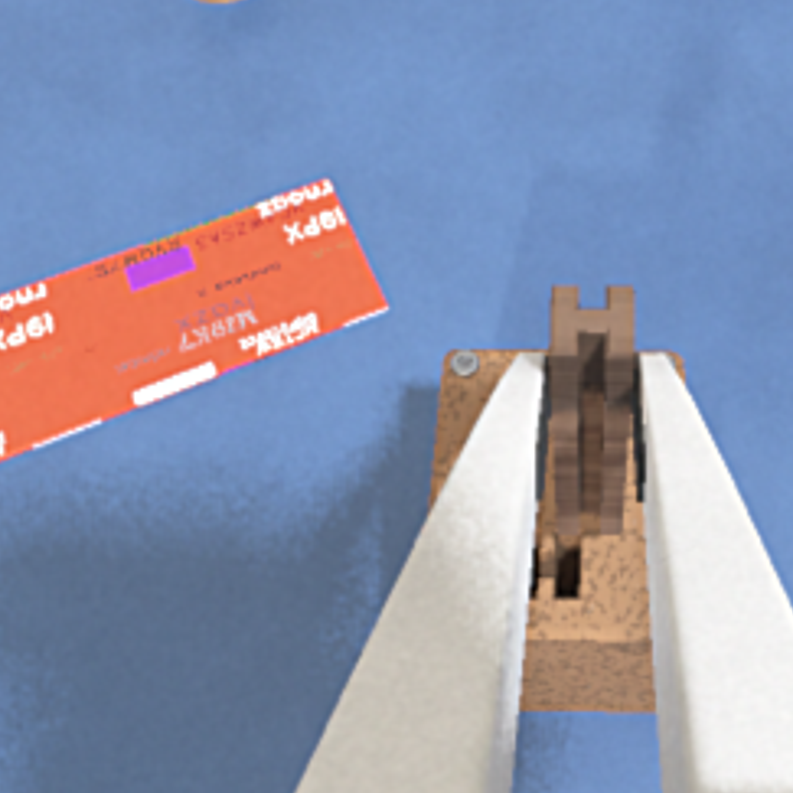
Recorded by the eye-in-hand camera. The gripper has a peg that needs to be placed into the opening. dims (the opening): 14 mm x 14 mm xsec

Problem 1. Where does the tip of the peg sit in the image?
[589, 505]
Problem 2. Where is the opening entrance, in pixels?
[546, 563]
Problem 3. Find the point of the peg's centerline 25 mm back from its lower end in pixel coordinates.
[590, 450]
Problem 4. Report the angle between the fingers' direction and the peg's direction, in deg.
52
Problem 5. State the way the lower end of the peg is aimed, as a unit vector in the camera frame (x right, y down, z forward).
[0.01, 0.57, 0.82]
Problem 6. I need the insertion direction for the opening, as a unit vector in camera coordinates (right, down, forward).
[0.01, 0.57, 0.82]
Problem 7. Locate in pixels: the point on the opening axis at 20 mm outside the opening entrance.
[543, 525]
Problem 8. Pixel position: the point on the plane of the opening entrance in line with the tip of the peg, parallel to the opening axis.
[589, 525]
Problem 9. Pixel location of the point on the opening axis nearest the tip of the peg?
[544, 544]
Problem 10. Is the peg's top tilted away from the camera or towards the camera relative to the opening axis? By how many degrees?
0°
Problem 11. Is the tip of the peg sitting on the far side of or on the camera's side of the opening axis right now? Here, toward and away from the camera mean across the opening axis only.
far side
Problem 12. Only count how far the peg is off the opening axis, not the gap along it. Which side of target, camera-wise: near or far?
Far.
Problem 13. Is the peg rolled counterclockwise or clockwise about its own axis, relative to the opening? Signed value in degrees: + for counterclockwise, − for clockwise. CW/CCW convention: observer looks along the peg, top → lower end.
0
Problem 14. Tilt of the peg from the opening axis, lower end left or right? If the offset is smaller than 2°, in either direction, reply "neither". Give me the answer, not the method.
neither
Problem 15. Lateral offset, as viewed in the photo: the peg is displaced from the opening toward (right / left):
Right
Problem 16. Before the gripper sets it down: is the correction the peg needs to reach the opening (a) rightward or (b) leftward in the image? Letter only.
b
